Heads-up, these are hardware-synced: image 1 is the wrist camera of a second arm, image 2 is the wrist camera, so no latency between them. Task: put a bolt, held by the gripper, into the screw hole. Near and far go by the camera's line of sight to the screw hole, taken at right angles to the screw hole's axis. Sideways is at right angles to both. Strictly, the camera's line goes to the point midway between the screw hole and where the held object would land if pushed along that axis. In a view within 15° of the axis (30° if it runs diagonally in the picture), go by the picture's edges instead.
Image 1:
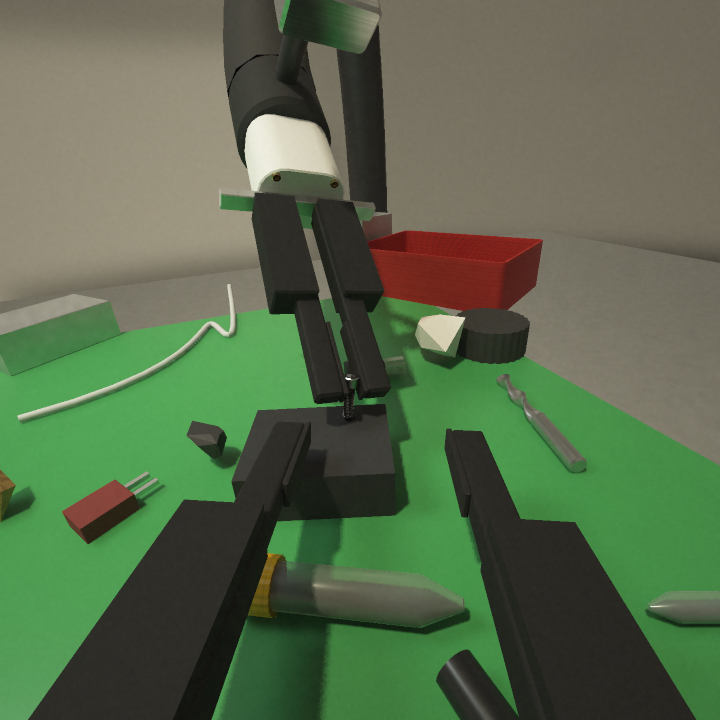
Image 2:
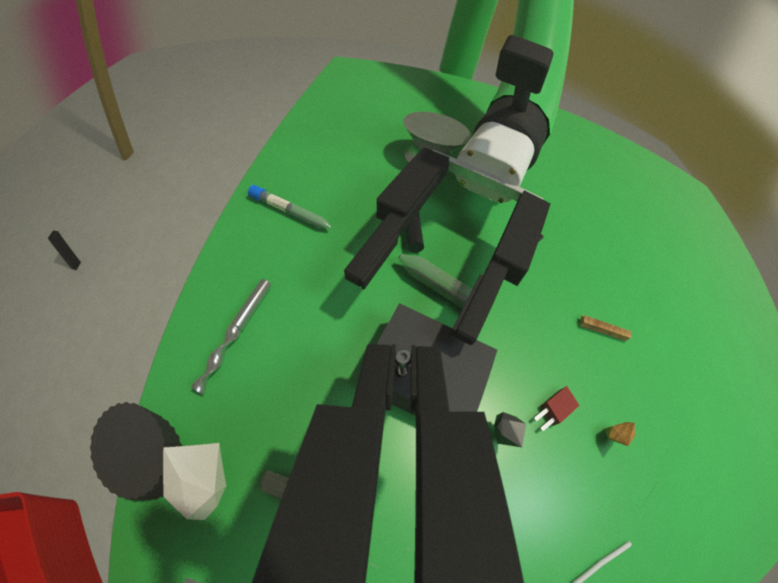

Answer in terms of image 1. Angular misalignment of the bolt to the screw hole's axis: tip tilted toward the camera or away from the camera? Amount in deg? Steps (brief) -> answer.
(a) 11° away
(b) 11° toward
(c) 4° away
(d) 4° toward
If it were straight, the bolt would be seen about 56° from end-on
It's seen about 60° from end-on
Its tail end leans 60 - 56 = 4° away from the camera, so its tip points toward the camera
So: d
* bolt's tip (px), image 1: x=347, y=415
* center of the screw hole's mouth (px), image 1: x=349, y=418
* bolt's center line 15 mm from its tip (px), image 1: x=350, y=387
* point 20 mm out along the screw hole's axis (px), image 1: x=347, y=382
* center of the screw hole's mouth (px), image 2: x=399, y=372
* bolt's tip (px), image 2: x=402, y=371
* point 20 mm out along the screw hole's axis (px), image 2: x=407, y=358
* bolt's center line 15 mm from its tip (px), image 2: x=402, y=361
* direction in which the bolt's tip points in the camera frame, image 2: [0.02, 0.54, 0.84]
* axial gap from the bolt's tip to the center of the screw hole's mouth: 2.0 mm
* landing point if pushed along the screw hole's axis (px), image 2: x=401, y=372
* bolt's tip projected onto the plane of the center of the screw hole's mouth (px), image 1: x=347, y=419
